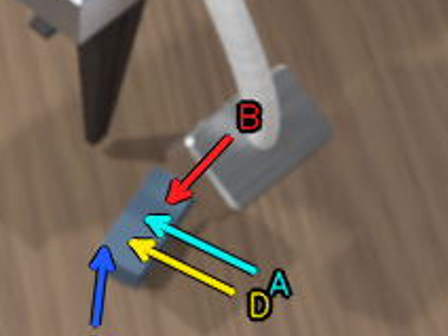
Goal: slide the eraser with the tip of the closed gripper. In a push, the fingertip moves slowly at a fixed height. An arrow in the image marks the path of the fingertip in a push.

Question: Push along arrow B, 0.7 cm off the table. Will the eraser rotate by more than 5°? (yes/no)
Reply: no
